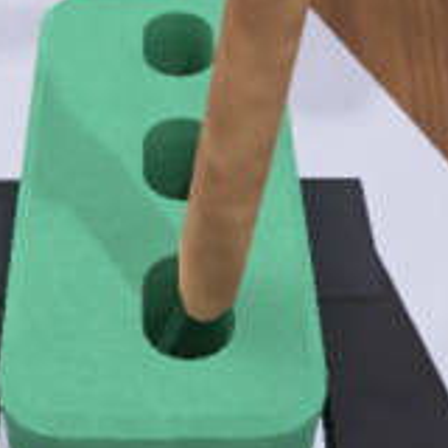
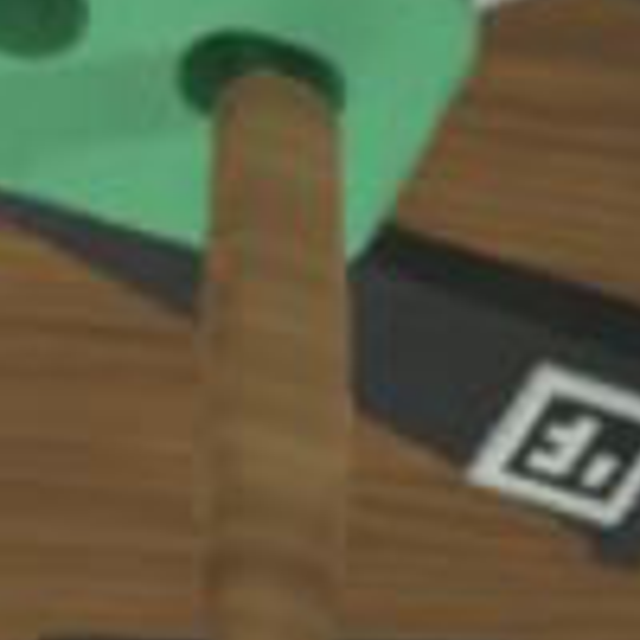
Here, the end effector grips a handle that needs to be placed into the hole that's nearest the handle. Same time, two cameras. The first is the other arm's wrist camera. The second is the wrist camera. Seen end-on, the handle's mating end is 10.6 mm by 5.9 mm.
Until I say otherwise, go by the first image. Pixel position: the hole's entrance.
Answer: (187, 304)

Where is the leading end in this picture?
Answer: (202, 297)

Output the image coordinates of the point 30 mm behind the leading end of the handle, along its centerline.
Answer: (252, 66)

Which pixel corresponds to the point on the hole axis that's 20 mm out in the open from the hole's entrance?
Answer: (193, 172)

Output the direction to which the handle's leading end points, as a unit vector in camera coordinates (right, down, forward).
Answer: [-0.11, 0.81, 0.57]

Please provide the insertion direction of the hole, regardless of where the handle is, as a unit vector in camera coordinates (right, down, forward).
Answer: [0.00, 0.79, 0.61]

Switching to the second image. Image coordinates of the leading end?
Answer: (278, 94)

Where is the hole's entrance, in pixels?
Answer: (261, 85)

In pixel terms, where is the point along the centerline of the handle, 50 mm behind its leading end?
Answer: (272, 496)

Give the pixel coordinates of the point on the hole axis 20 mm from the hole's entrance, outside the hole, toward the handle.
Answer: (258, 246)

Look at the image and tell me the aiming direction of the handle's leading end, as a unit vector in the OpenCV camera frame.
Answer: [0.03, -0.57, 0.82]

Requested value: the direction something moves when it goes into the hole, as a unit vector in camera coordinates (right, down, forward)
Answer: [0.03, -0.66, 0.75]

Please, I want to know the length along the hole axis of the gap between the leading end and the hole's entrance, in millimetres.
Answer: 2.4 mm

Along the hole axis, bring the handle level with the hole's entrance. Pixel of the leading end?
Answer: (278, 76)

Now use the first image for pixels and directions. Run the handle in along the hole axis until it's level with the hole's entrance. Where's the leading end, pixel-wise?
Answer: (201, 311)

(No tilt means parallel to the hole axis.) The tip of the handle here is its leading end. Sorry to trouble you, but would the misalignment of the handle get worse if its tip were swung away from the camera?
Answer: No

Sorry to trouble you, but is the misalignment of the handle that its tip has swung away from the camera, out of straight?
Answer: No

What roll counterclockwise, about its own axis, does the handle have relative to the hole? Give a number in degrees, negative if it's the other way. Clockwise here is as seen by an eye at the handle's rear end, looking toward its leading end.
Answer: 0

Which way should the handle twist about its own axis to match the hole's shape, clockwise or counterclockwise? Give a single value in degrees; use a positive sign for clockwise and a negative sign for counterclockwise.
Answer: 0

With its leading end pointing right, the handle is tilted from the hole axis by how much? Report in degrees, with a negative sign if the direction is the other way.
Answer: -6

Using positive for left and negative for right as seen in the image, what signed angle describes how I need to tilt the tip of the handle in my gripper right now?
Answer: -6°

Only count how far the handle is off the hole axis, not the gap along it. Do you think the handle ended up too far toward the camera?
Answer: Yes

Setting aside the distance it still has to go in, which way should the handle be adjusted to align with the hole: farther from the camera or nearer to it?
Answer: Farther

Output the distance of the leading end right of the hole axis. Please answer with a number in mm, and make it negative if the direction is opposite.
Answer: 1.4

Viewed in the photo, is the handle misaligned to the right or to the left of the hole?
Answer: Right
